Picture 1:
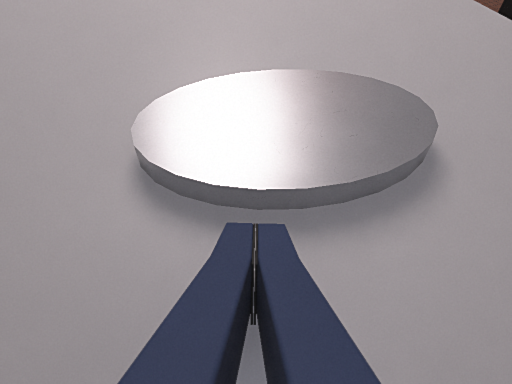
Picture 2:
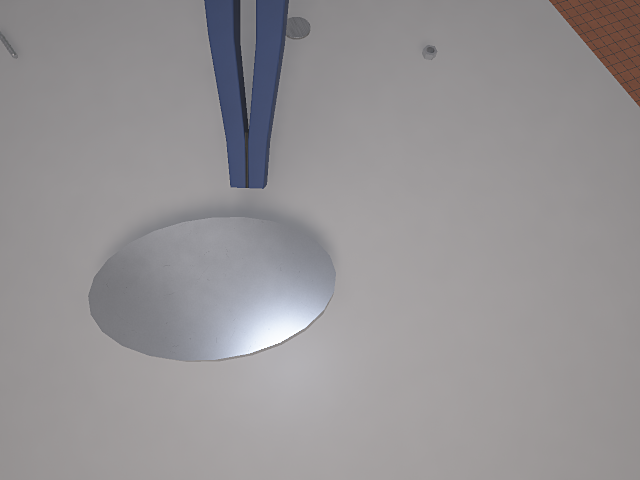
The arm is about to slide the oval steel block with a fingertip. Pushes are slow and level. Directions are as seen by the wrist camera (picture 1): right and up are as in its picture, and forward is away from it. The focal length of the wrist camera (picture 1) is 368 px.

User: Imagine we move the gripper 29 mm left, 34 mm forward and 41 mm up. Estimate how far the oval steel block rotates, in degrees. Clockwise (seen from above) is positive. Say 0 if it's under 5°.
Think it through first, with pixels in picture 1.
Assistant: The push goes from (255, 247) to (190, 145).
In picture 1, it goes mostly up.
The center of mass is at (286, 130).
The push's line passes left of the center of mass.
Pushing up, left of the center of mass, turns it clockwise.
Answer: 23
